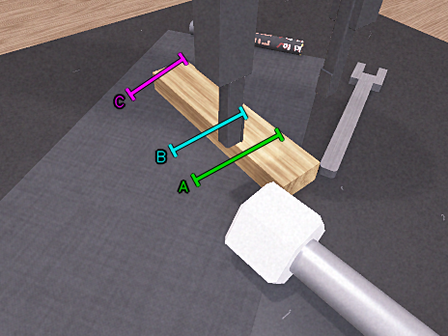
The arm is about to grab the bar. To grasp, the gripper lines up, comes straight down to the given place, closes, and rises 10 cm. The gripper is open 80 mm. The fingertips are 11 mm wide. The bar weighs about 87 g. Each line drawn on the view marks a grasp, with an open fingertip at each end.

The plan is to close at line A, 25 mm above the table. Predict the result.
The fingers miss it, and close on air.
